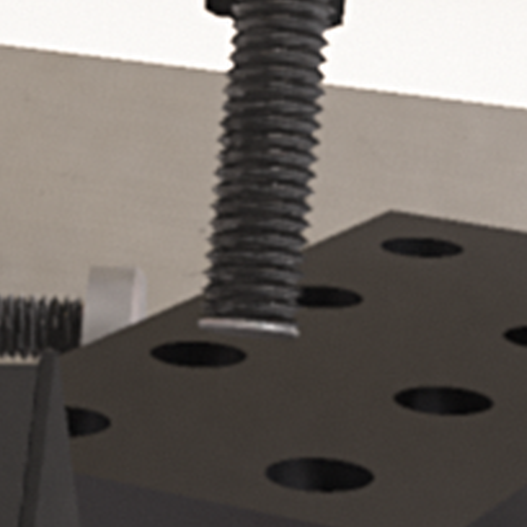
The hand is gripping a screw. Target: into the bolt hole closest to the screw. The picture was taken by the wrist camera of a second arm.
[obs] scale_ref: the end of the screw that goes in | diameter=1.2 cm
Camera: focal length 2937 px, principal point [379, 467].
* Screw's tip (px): [247, 333]
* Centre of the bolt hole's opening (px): [319, 474]
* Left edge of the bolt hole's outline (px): [264, 472]
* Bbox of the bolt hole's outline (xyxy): [264, 457, 374, 492]
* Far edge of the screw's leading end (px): [247, 337]
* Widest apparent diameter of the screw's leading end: 101 px
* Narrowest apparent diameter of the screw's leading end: 10 px
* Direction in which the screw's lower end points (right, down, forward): [-0.11, 0.99, -0.06]
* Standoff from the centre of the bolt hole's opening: 0.017 m
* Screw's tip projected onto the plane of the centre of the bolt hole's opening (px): [242, 474]
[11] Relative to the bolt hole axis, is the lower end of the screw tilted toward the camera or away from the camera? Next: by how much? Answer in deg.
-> 21° toward
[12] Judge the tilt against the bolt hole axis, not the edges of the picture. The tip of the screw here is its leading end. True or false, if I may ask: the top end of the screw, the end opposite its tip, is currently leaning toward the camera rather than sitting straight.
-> False
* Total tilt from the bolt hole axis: 22°
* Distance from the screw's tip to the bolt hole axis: 0.009 m
